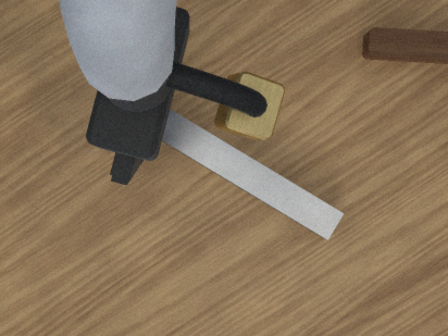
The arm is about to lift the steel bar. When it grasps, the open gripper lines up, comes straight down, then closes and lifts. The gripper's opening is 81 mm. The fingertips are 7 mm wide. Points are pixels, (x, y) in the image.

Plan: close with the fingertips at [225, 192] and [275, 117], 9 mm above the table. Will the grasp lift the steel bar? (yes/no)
yes
